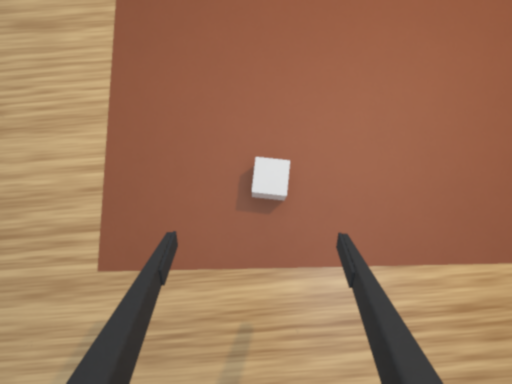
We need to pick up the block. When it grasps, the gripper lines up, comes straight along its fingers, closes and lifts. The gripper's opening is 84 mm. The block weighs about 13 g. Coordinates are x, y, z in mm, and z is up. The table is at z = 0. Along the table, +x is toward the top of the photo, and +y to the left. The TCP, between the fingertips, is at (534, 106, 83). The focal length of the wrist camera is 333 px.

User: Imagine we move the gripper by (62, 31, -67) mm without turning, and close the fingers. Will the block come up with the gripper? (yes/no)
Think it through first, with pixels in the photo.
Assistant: Open fingertips: (160, 160) and (271, 161)
Their height above the table: 16 mm
Way in: a finger hits the block at (273, 172).
Answer: no
